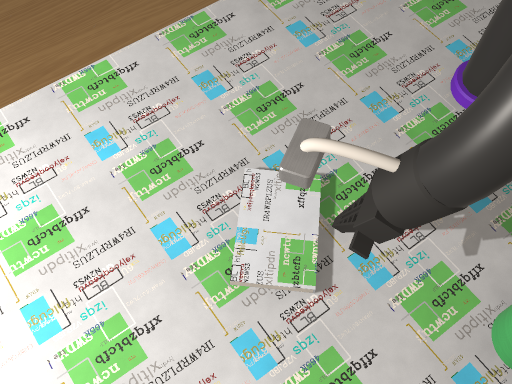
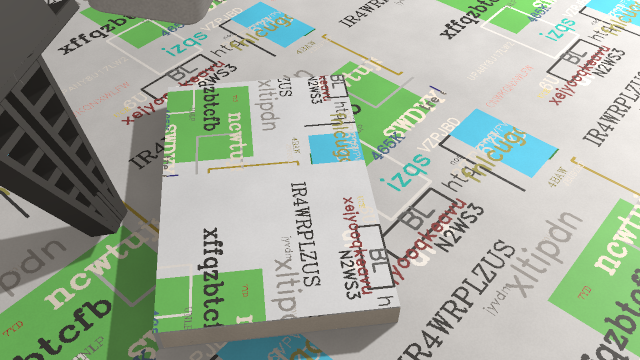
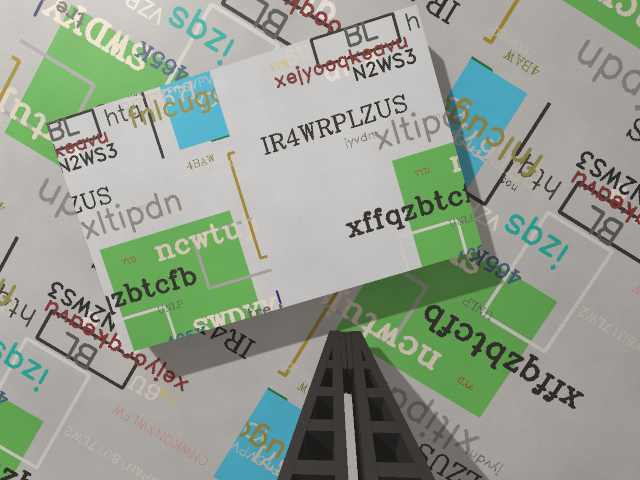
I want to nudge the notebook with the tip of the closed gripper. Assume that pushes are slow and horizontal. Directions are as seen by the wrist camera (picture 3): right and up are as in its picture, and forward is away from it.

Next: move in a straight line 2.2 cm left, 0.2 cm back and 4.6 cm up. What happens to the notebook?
It slides along with almost no turn.

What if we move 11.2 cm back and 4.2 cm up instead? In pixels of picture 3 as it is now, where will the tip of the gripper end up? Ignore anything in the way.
[479, 288]
